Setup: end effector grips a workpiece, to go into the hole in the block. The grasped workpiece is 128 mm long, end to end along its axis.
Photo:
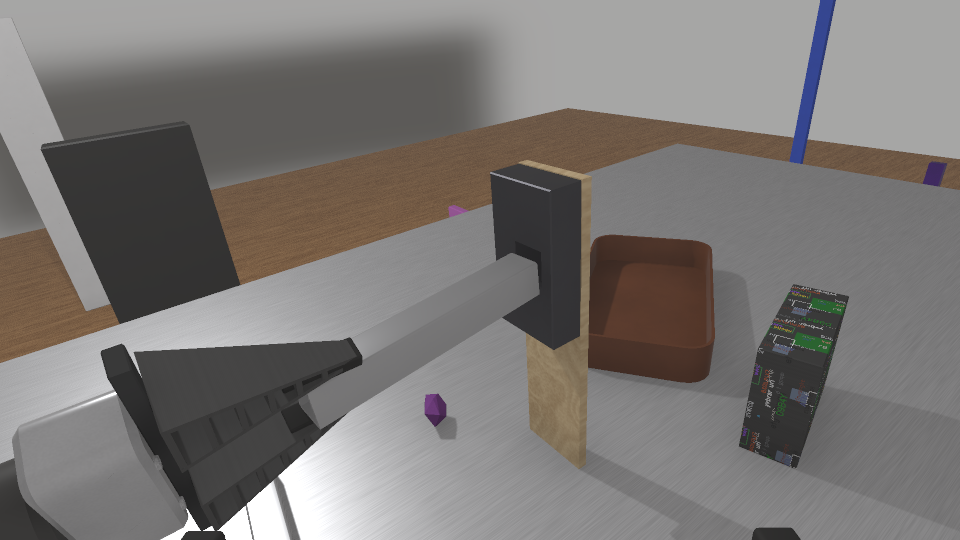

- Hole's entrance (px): (528, 263)
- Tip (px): (524, 273)
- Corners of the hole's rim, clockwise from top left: (515, 240), (541, 252), (541, 287), (516, 274)
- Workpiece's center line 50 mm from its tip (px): (452, 315)
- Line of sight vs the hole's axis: 54.8°
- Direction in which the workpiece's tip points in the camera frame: [0.75, -0.40, 0.53]
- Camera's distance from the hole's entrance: 28.4 cm
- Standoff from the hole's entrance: 3 mm
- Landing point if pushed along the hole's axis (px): (529, 271)
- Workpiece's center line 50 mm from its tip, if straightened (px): (447, 306)

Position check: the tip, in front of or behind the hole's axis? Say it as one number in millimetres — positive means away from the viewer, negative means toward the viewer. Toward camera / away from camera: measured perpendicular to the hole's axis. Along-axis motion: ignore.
+2

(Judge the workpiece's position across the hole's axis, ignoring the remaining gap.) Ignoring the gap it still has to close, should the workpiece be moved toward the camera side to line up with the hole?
Yes

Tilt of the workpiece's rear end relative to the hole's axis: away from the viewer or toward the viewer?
Toward

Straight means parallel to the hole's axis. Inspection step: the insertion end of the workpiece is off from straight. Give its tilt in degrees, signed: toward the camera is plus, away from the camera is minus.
-1.9°

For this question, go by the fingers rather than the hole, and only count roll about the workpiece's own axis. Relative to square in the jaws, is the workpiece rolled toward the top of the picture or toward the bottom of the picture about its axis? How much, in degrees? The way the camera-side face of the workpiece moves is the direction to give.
Up, 22.1°

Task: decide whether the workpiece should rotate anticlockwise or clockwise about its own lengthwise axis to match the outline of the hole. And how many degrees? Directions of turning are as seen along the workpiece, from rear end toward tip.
Anticlockwise, 0.5°

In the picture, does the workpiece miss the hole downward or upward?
It misses downward in the picture.

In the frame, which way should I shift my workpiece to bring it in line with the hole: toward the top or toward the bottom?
top

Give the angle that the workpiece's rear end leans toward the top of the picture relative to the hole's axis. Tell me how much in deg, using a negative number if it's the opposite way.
-5.6
